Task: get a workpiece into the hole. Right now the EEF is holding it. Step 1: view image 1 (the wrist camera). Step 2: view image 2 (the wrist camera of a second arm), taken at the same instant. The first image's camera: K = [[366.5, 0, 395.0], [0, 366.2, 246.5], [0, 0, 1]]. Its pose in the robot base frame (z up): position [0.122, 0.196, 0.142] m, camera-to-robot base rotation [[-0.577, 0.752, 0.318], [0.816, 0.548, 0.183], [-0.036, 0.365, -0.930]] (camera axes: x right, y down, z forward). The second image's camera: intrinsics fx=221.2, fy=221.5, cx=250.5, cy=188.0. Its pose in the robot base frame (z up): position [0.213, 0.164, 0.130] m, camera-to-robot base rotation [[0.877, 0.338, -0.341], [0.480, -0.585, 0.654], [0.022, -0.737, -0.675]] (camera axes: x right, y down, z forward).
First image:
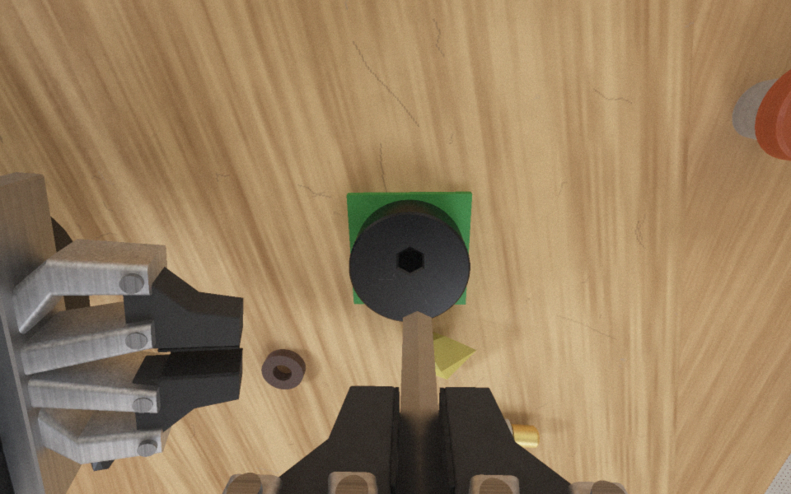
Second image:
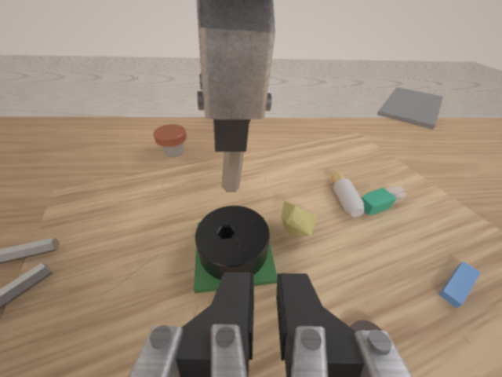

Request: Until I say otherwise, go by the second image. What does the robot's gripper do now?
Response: Tilt the workpiece's tail end 7° left, pivoting on its tip. Move the workpiece 4 mm left and 2 mm towards the camera. Then guide it straight in.
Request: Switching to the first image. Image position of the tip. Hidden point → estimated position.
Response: (417, 322)
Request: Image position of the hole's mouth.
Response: (410, 261)
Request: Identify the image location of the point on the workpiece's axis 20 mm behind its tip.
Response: (418, 379)
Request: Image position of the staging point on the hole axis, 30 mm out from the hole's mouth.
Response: (410, 304)
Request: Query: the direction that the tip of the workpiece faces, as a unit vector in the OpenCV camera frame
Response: [0.04, -0.47, 0.88]
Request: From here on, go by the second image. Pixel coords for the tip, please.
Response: (230, 187)
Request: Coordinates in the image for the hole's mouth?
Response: (226, 231)
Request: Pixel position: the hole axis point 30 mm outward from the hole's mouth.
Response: (222, 195)
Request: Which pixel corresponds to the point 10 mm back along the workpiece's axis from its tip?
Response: (232, 171)
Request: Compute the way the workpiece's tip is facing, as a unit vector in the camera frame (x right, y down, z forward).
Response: [-0.14, 0.74, 0.66]
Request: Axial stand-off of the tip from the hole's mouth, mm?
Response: 33 mm
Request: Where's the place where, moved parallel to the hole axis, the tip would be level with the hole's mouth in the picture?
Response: (232, 228)
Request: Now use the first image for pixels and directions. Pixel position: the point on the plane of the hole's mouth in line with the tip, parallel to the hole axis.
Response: (415, 271)
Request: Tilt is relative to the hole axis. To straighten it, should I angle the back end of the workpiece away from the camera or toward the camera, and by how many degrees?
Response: Toward the camera, 7 degrees
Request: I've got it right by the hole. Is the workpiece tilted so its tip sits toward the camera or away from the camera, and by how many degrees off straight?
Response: Tip toward the camera, 7°
